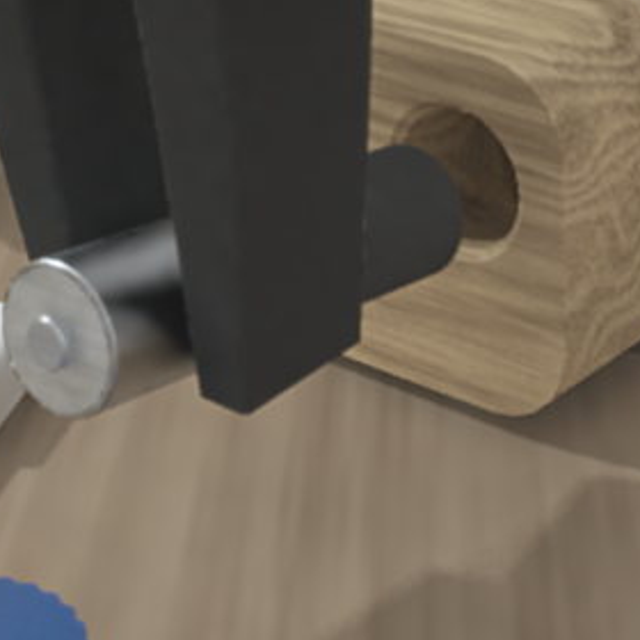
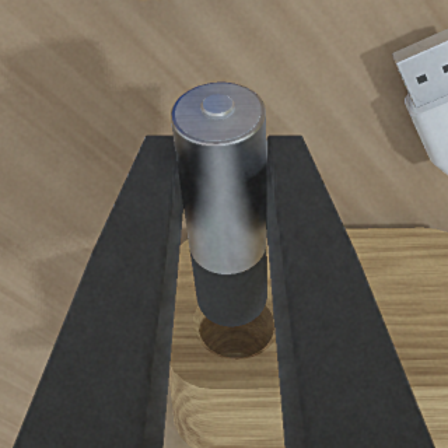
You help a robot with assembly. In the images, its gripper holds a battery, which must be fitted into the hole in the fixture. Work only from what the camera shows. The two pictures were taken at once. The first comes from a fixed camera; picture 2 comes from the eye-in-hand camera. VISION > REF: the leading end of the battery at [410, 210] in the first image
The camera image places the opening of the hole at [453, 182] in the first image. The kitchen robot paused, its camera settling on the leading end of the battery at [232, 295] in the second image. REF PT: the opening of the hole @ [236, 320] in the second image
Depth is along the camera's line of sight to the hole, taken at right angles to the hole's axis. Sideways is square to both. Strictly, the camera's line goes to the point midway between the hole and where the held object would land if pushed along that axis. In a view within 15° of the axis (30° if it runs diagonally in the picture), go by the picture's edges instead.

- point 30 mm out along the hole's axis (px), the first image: [260, 285]
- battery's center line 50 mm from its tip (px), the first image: [55, 341]
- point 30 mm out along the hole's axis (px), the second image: [235, 215]
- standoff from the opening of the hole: 8 mm
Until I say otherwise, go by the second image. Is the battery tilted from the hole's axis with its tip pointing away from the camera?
yes
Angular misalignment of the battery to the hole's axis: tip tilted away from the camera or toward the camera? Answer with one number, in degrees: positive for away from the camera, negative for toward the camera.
8
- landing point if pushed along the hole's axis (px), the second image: [232, 321]
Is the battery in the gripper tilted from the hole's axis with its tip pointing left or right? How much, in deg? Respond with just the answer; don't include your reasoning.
right, 2 degrees
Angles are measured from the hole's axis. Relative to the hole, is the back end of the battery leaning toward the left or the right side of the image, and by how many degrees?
Toward the left side, 2 degrees
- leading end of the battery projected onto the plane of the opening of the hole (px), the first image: [459, 183]
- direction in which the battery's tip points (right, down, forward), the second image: [0.05, 0.75, 0.66]
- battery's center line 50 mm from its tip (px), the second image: [218, 110]
